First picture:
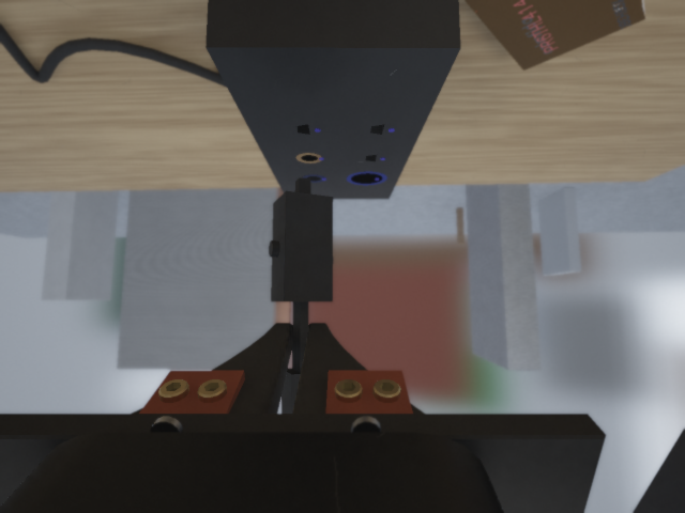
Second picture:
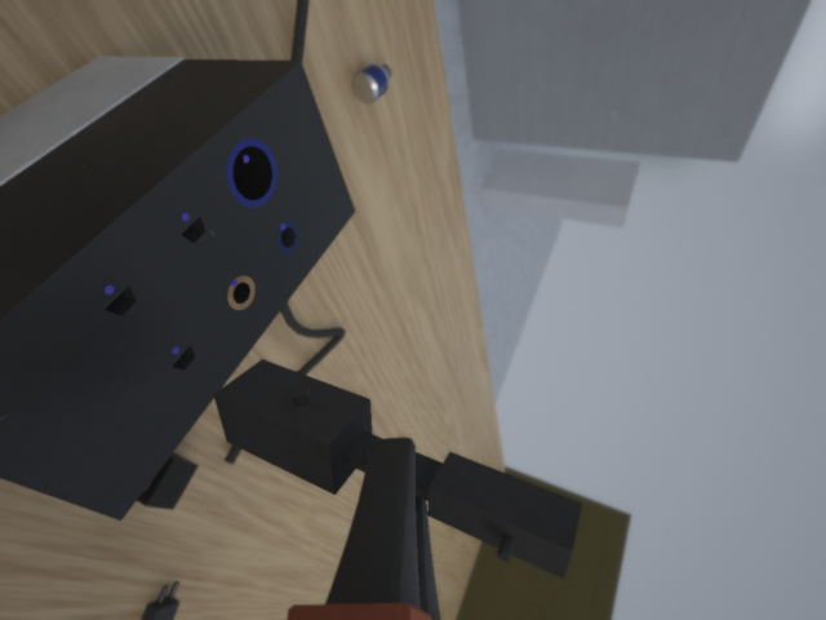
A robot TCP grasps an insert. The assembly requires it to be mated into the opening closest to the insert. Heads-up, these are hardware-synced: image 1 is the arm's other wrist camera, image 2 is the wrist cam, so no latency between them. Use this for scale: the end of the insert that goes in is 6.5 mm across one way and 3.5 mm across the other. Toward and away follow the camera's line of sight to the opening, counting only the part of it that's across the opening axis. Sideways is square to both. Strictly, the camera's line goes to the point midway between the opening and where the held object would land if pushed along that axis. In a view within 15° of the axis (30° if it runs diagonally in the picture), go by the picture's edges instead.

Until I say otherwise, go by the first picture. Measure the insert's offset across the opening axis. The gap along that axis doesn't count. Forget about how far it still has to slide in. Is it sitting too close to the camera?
Yes

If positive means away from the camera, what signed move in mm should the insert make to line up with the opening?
+3.7 mm

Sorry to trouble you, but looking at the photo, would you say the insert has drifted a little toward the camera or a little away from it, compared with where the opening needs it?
toward

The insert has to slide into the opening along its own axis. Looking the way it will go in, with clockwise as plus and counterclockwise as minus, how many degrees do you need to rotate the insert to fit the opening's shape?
-24°
